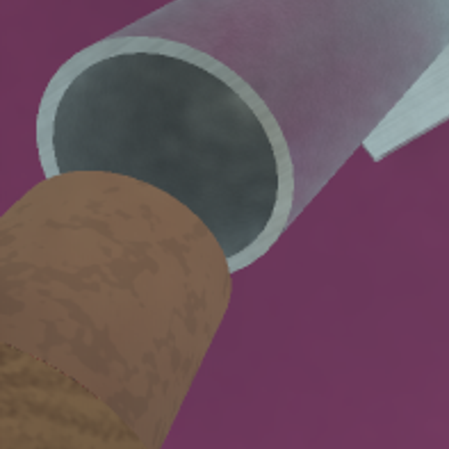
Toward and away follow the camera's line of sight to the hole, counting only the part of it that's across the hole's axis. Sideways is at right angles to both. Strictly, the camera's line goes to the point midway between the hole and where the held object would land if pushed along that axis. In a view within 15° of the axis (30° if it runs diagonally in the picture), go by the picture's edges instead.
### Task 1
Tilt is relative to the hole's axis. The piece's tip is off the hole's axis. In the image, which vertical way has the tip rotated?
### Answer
Up
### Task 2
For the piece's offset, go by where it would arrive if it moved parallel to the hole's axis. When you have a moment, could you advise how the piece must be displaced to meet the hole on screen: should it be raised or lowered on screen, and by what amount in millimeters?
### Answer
Raised, 3.8 mm
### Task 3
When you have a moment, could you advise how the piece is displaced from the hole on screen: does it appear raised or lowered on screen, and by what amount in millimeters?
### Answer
Lowered, 3.8 mm
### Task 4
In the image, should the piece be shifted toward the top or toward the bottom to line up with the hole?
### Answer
Toward the top
